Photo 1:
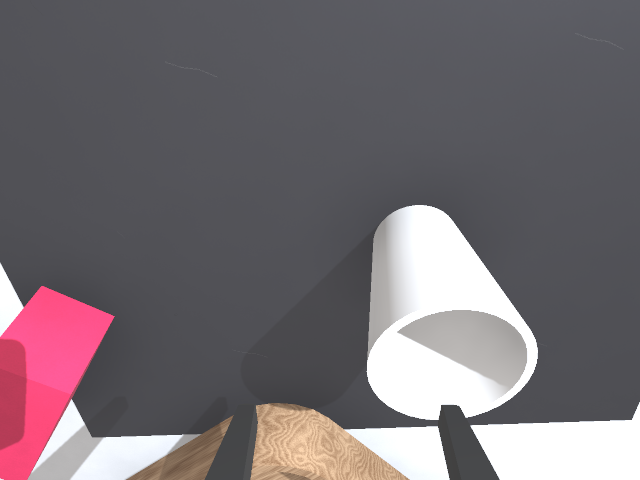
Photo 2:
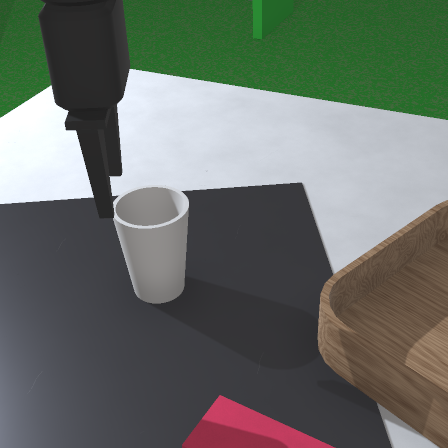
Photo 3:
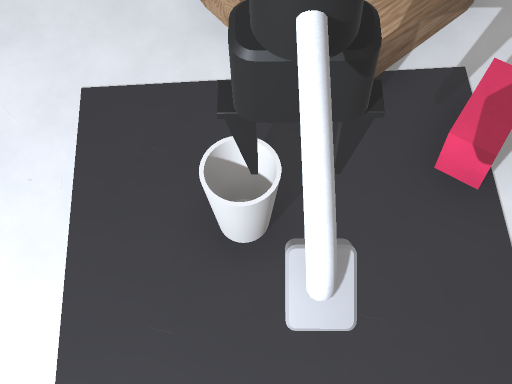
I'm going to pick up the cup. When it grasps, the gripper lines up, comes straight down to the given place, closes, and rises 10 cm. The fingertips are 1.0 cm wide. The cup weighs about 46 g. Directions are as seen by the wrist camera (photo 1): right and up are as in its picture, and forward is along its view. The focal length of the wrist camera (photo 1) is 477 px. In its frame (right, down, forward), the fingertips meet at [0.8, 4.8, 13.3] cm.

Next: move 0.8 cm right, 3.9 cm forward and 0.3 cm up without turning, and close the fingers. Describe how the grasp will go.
The fingers miss it, and close on air.

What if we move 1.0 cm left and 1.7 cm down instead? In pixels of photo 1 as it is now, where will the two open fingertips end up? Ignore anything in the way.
[222, 474] and [404, 475]

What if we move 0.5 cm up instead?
[257, 394] and [440, 395]

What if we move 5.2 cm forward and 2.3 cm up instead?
[274, 304] and [405, 304]
